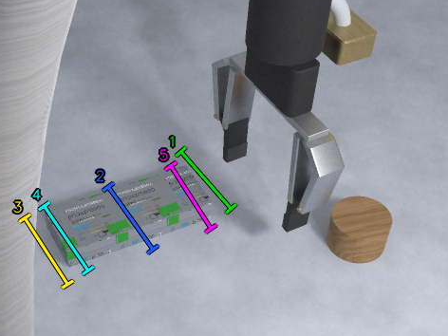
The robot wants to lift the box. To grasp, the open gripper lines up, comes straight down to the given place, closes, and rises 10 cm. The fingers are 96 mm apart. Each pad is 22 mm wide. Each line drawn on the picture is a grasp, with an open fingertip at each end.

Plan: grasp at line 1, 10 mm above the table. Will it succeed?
No.
